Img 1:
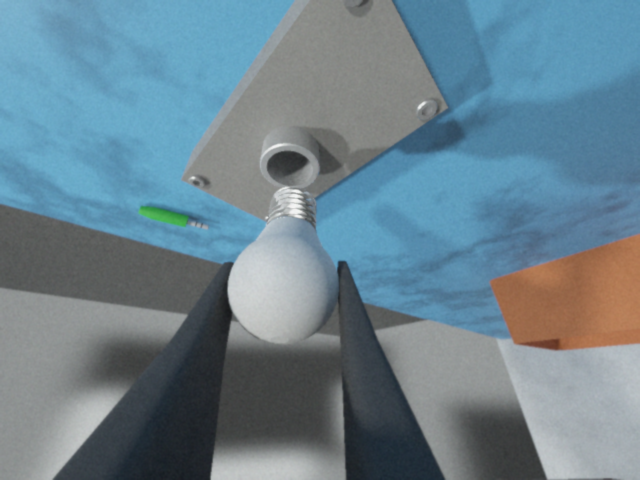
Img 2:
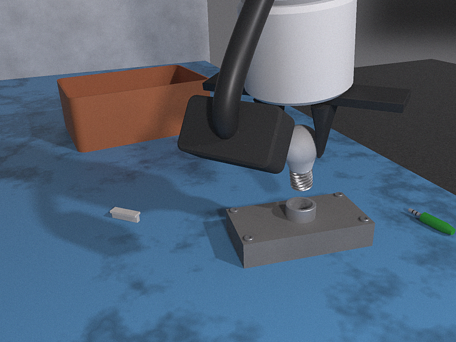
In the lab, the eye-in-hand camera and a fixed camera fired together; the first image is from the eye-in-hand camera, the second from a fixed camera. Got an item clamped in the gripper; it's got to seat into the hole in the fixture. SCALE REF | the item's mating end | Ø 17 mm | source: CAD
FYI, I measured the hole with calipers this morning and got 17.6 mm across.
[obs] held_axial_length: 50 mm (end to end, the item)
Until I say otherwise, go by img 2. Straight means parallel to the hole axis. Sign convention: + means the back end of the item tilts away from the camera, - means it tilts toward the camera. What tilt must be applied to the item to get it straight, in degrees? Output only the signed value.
+11
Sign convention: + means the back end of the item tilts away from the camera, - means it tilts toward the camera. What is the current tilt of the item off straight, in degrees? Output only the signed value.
-11
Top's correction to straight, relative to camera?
11° away from the camera.
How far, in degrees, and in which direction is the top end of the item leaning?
4° to the left
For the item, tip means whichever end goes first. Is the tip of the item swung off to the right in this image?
Yes.
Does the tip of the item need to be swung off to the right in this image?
No.
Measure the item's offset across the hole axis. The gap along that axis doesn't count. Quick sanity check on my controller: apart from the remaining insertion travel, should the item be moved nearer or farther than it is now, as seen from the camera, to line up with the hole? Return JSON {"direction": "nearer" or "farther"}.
{"direction": "nearer"}
